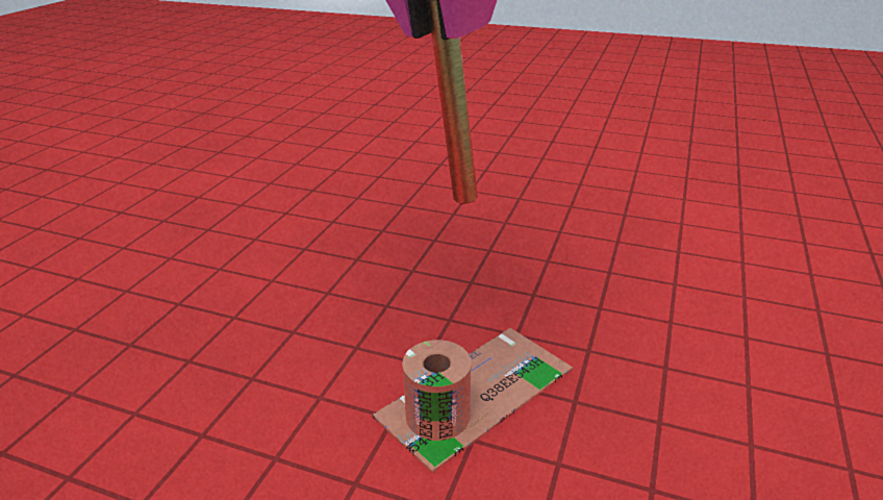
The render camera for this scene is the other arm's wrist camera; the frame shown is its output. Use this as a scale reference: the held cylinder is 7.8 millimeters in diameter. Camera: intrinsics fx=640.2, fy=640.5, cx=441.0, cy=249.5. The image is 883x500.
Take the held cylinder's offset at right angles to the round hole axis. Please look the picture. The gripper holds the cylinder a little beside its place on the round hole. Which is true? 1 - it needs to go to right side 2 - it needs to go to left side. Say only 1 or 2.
2

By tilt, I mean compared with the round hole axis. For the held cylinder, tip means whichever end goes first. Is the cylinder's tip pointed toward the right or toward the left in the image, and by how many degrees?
Toward the right, 7°

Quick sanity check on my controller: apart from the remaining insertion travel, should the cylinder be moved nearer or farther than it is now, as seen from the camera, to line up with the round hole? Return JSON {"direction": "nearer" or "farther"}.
{"direction": "nearer"}

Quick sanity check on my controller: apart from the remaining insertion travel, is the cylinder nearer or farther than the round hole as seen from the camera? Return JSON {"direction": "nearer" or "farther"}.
{"direction": "farther"}

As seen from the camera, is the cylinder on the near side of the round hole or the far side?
far
